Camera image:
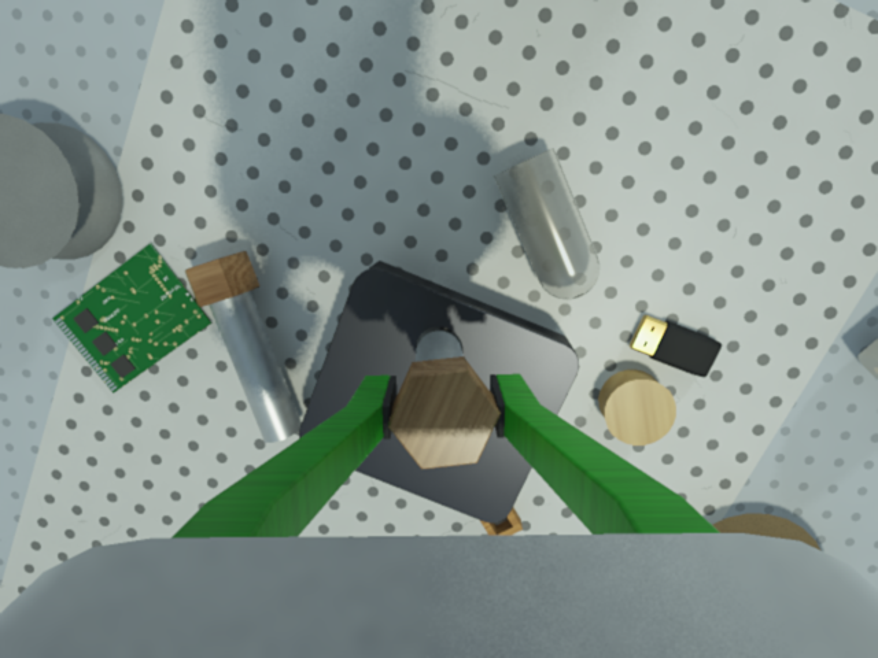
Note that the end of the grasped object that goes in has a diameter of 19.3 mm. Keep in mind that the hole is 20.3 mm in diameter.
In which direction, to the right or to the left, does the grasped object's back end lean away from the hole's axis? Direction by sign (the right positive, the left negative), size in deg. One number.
+4
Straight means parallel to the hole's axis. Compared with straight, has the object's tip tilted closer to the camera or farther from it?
Farther from the camera.
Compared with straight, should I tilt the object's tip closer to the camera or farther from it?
Closer to the camera.
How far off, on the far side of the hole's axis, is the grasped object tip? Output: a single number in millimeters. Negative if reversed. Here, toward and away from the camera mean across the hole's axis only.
+1.0
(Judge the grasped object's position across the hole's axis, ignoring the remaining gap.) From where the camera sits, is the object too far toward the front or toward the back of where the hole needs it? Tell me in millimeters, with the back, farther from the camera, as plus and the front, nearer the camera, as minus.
+1.0 mm
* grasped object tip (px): (438, 353)
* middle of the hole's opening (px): (439, 349)
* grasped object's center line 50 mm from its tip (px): (441, 384)
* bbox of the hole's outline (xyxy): [415, 326, 462, 372]
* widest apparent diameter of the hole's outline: 48 px
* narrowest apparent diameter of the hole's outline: 45 px
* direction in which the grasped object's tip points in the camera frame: [-0.02, -0.17, 0.99]
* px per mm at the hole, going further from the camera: 2.3
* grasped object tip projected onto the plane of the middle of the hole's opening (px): (439, 352)
